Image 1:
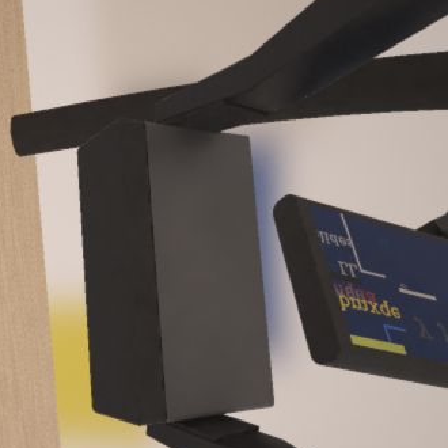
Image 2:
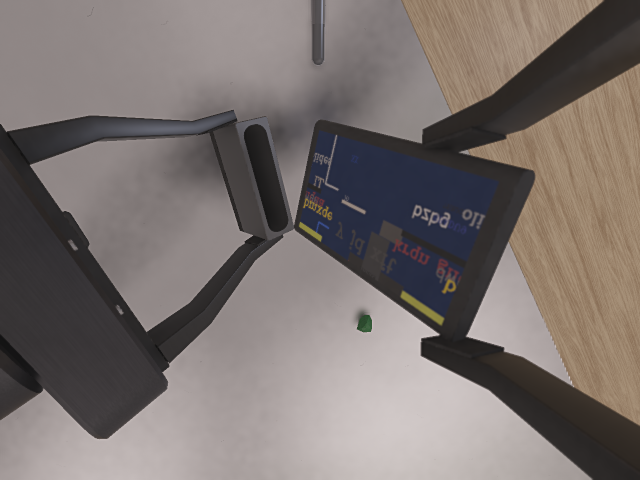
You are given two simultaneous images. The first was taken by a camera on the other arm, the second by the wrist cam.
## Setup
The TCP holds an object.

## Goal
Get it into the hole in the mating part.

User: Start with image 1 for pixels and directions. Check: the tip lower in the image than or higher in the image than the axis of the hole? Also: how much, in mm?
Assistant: 0.2 mm lower

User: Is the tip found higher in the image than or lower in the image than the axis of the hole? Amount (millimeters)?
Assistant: 0.2 mm lower

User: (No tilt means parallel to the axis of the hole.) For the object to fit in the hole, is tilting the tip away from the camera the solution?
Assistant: No

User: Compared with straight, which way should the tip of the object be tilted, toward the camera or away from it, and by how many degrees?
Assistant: Toward the camera, 7°

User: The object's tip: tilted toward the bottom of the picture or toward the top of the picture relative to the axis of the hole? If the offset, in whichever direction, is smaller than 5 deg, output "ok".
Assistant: Up

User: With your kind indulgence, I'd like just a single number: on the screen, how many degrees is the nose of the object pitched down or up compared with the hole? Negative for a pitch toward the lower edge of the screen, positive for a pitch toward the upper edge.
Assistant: +11°
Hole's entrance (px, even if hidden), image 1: [230, 272]
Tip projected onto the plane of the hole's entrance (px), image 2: [276, 177]
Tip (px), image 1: [302, 272]

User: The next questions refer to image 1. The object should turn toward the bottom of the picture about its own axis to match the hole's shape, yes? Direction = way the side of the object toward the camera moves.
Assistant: Yes

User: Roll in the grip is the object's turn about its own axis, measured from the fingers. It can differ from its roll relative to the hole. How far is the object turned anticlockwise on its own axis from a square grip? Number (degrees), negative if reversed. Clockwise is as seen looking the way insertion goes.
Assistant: 2
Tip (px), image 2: [311, 178]
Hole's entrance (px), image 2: [267, 180]

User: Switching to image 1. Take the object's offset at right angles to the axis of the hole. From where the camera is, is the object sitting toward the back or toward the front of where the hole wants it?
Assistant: back

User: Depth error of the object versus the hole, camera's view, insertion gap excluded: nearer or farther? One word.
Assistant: farther
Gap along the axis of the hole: 35.3 mm
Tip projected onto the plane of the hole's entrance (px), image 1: [213, 273]
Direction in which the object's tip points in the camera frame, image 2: [-0.56, -0.40, 0.73]
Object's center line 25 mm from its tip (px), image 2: [340, 193]
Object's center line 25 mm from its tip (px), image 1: [364, 287]
